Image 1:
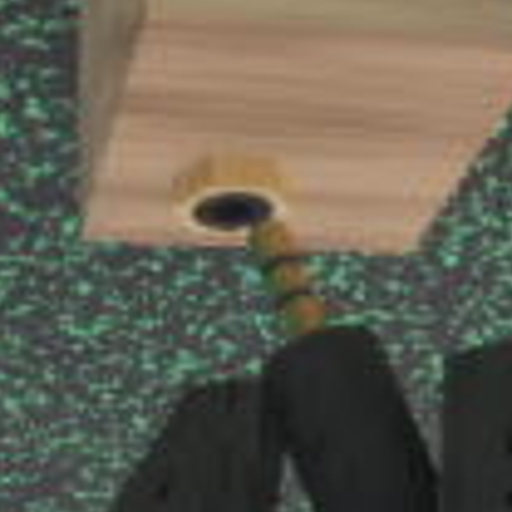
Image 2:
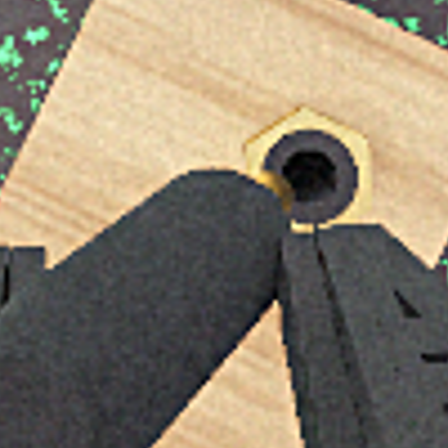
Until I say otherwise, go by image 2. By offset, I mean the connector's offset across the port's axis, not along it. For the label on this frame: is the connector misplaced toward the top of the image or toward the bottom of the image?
Bottom
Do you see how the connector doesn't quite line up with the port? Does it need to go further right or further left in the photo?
It needs to go further right.
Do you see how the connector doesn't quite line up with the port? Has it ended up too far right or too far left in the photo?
It's ended up too far left.
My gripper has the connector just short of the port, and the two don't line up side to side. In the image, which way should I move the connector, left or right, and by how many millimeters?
Right, 2.9 mm
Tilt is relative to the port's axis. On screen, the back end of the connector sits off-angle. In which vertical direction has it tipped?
Down
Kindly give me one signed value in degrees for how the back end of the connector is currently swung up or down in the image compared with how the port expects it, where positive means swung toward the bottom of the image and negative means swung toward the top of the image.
+6.4°
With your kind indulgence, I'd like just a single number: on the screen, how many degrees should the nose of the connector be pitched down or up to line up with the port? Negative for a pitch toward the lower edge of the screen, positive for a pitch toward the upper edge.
-6.4°
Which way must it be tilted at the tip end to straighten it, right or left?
left
